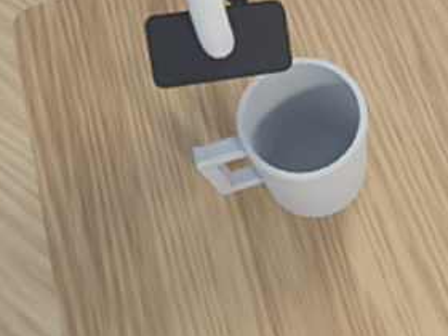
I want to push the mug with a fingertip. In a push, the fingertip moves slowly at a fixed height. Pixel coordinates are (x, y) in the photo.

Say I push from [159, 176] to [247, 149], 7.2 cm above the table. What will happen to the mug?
It slides along with almost no turn.
